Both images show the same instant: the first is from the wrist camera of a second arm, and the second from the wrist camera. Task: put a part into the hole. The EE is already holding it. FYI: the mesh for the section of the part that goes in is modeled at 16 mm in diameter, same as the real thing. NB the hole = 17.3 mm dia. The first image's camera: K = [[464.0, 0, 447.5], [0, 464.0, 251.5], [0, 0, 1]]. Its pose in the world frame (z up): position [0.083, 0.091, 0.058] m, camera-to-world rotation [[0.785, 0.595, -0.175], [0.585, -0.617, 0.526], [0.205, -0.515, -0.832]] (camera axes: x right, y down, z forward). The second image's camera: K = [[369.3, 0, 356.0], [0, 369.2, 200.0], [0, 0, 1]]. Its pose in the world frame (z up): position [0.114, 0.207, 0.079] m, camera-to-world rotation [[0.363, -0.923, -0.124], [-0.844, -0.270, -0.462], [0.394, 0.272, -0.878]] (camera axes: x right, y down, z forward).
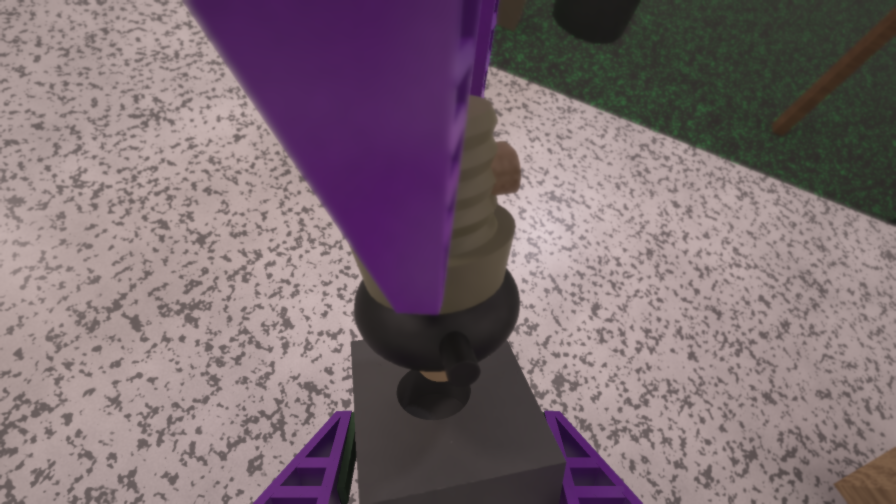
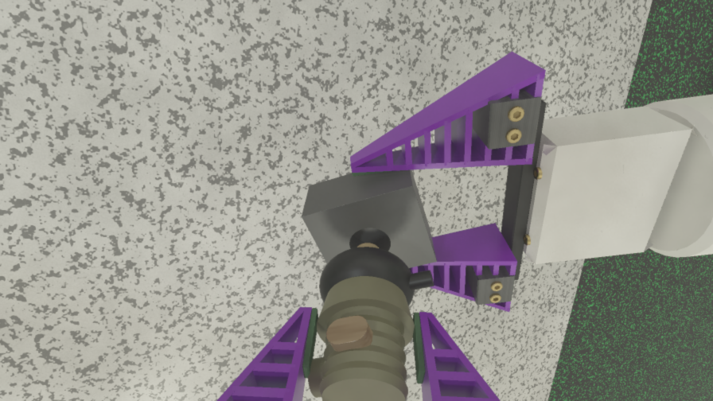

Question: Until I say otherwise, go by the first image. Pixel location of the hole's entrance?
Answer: (433, 389)

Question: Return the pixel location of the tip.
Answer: (441, 365)

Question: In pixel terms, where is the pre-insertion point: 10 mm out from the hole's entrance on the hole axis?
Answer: (432, 357)

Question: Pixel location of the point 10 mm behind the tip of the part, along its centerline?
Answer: (439, 331)

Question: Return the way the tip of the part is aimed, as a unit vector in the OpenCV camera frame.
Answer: [0.05, 0.87, 0.49]

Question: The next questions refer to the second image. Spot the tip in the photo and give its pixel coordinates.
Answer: (367, 252)

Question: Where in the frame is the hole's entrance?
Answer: (370, 244)

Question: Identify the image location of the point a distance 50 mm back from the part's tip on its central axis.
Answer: (364, 373)

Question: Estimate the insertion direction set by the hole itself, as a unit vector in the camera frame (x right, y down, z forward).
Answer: [0.03, -0.57, 0.82]

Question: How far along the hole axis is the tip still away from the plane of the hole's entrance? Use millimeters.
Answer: 6.9 mm

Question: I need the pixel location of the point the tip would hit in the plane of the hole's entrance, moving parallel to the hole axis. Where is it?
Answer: (367, 240)

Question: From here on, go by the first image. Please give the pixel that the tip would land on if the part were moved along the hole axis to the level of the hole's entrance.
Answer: (442, 387)

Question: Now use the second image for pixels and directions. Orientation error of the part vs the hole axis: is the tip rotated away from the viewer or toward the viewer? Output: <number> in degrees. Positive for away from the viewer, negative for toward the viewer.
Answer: -2

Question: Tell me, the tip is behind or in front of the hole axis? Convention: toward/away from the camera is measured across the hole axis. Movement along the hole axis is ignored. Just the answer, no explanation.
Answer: in front

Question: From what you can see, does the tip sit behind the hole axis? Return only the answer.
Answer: no

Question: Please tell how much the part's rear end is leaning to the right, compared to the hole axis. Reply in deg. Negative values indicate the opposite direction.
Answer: -1

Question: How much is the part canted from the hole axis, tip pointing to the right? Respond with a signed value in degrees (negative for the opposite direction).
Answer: 1
